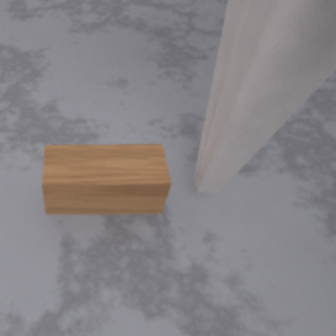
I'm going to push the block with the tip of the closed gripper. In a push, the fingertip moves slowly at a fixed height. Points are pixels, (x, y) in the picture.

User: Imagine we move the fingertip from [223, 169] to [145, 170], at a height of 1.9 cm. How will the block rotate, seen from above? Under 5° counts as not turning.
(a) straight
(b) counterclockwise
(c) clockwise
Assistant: a
